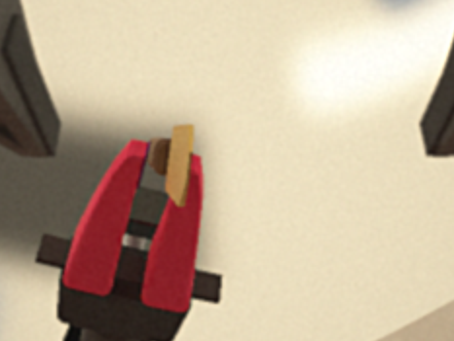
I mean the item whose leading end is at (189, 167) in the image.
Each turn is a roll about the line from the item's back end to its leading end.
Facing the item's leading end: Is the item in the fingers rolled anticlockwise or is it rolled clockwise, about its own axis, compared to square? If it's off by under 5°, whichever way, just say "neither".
Anticlockwise
